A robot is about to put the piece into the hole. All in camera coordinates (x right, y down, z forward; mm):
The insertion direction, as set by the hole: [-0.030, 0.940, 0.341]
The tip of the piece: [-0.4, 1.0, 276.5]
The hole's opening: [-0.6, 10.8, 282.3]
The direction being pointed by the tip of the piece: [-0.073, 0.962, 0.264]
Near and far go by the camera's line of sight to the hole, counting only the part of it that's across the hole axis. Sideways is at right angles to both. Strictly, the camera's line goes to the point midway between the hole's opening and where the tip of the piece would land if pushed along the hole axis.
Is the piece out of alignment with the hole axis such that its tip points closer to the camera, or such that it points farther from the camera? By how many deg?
closer, 5°

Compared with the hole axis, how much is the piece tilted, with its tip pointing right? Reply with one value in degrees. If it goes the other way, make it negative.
-2

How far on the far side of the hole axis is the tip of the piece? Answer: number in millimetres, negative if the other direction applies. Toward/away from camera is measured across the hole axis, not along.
-2.2
